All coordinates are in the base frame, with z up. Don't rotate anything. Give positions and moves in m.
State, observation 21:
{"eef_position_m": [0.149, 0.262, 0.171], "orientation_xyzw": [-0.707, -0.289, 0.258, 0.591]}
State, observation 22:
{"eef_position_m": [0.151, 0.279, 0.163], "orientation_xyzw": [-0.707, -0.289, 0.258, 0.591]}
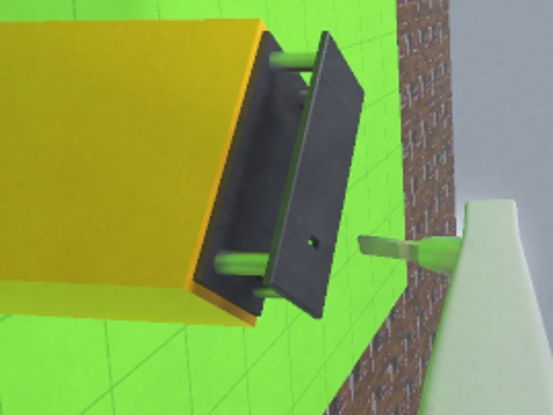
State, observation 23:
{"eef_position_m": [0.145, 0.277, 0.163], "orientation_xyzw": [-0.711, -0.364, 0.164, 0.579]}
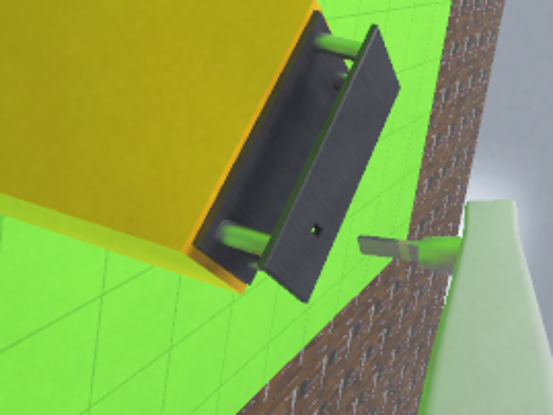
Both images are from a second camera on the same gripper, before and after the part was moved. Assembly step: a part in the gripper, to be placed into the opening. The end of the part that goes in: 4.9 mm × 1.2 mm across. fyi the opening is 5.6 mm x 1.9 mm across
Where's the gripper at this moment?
[0.145, 0.277, 0.163]
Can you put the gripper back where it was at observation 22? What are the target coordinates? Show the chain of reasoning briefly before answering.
Now at [0.145, 0.277, 0.163]
Move by [0.006, 0.002, 0.000]
x: 0.145 + 0.006 = 0.151
y: 0.277 + 0.002 = 0.279
z: 0.163 + 0.000 = 0.163
Final answer: [0.151, 0.279, 0.163]
